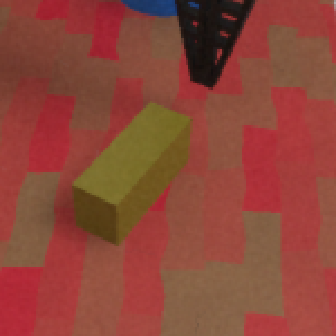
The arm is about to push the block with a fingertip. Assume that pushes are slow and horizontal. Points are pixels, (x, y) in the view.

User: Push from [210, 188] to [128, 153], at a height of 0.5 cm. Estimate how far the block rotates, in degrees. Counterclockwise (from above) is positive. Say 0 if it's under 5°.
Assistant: 52
